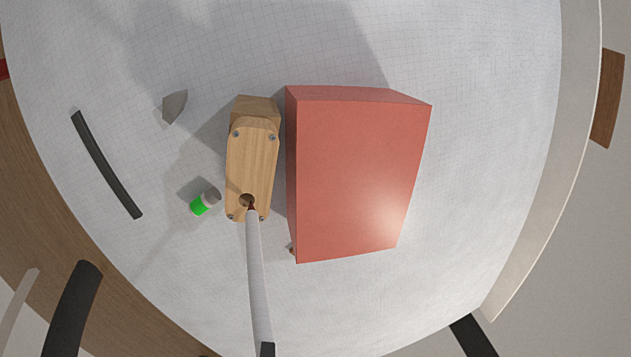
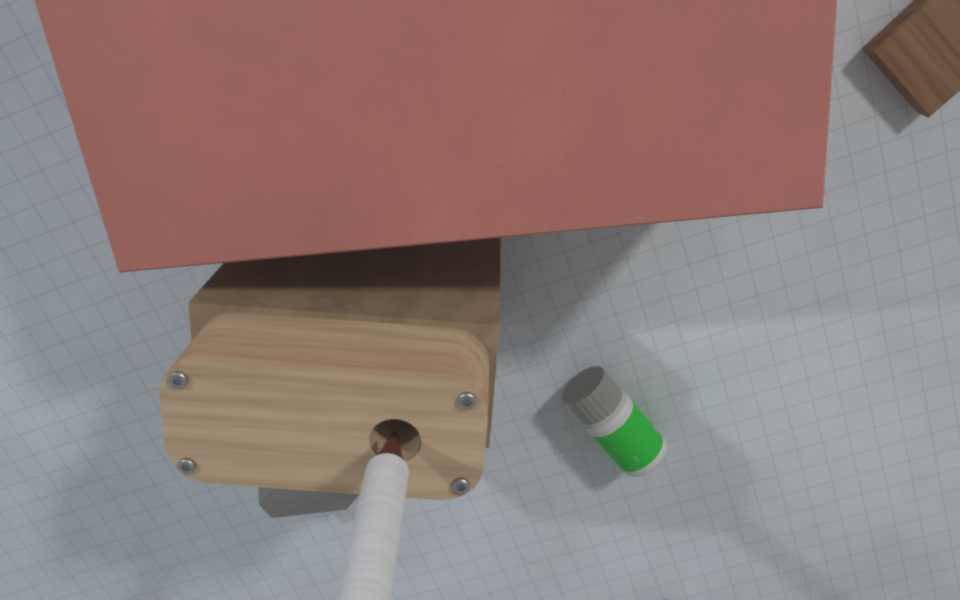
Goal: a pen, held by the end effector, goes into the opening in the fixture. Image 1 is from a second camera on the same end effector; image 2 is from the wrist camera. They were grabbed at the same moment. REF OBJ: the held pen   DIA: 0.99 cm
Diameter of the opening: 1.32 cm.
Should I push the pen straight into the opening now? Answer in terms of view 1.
No. Move the pen 3.4 mm to the left. Then guide it straight in.
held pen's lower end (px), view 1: (250,201)
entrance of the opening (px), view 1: (246,200)
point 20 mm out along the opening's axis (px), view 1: (246,215)
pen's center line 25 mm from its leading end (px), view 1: (252,222)
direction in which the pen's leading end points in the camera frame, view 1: [-0.24, -0.51, 0.83]
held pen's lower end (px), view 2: (394,432)
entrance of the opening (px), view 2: (395,441)
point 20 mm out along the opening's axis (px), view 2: (384,490)
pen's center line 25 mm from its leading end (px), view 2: (383,493)
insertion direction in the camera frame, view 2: [0.03, -0.40, 0.91]
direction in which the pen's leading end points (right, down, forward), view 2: [0.00, -0.38, 0.93]
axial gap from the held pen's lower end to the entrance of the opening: 1.2 mm
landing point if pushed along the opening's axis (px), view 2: (395,429)
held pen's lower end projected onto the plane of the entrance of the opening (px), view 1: (250,200)
